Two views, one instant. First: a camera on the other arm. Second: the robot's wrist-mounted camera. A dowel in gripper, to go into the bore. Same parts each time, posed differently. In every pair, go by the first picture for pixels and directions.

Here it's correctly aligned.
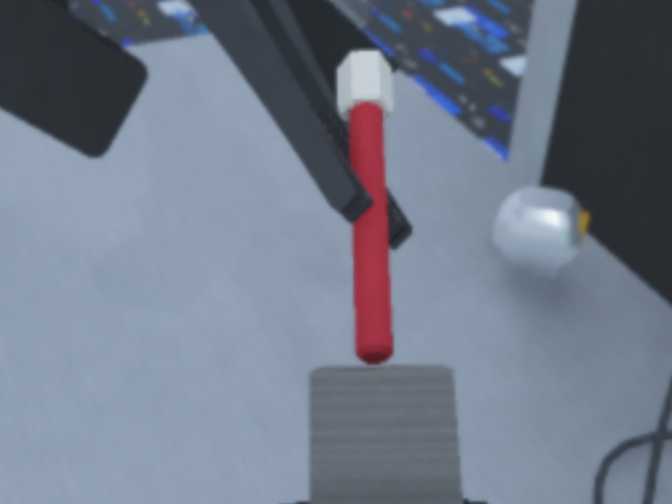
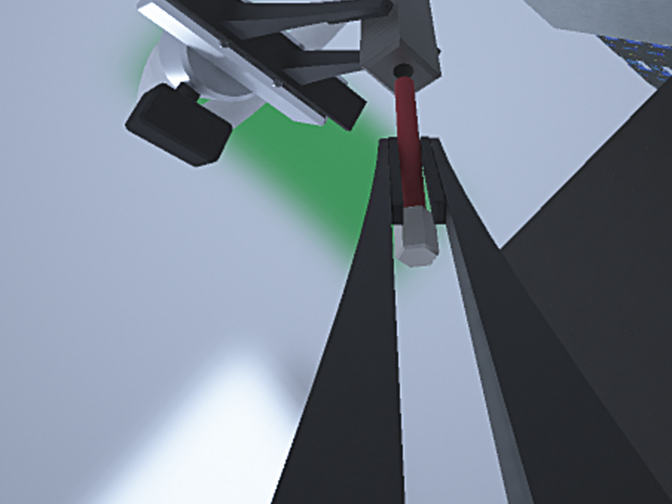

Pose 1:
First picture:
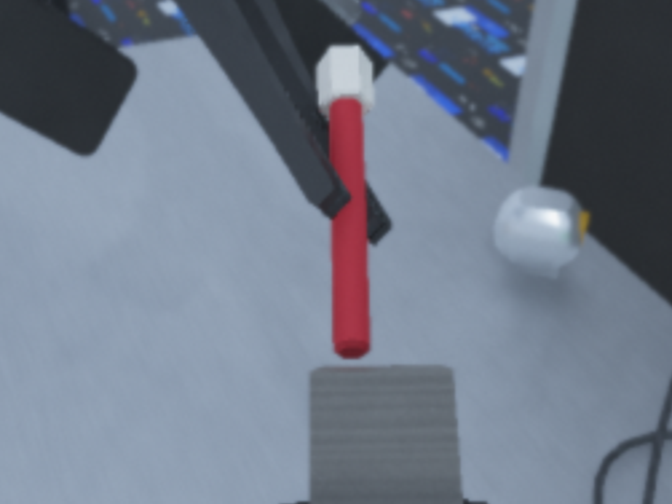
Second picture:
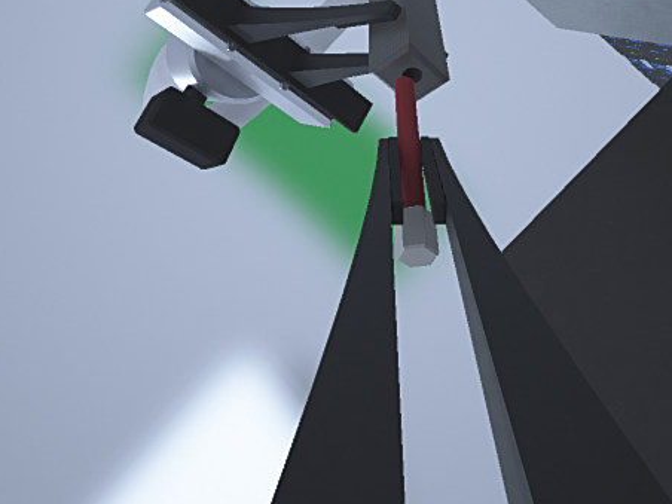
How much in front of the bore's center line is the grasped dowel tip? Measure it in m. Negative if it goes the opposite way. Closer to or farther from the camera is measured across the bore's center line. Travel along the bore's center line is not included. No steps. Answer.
0.0008

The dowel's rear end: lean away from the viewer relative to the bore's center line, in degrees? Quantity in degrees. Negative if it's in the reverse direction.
0.0

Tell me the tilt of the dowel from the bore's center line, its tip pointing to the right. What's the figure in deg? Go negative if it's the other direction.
0.0

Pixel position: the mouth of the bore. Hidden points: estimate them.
(375, 388)

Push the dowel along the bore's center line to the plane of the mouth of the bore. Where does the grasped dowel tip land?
(352, 387)

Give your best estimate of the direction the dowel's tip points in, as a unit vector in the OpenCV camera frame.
[0.01, 0.92, -0.39]

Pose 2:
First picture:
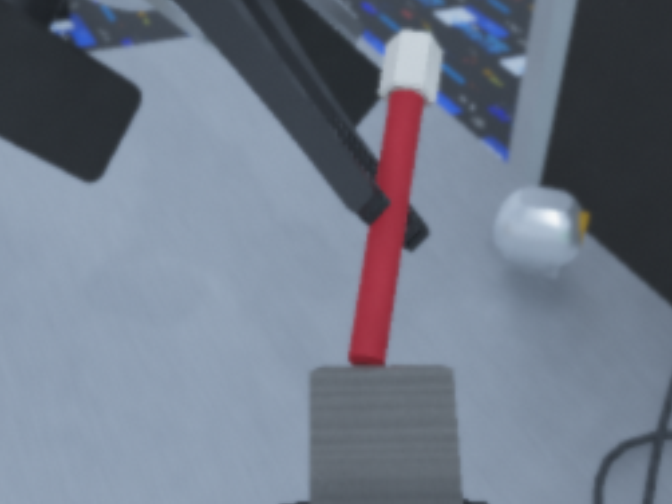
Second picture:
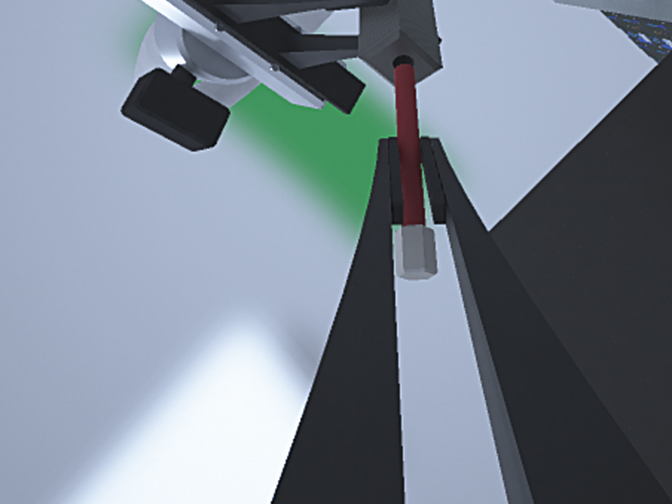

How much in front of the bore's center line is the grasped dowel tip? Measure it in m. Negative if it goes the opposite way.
-0.0011

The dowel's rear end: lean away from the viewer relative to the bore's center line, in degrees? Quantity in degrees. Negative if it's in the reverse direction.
-7.6

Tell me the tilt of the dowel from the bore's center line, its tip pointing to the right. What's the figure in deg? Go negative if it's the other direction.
-10.1

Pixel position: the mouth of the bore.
(375, 388)

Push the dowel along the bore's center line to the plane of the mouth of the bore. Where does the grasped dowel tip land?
(366, 392)

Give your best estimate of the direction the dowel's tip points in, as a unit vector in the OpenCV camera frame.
[-0.16, 0.95, -0.25]
